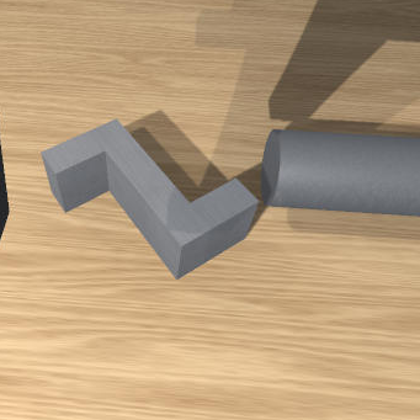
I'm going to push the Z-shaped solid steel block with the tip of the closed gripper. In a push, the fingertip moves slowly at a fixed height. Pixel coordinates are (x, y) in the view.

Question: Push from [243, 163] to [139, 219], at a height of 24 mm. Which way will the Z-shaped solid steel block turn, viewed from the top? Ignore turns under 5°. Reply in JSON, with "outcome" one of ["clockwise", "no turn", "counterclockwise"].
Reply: {"outcome": "clockwise"}
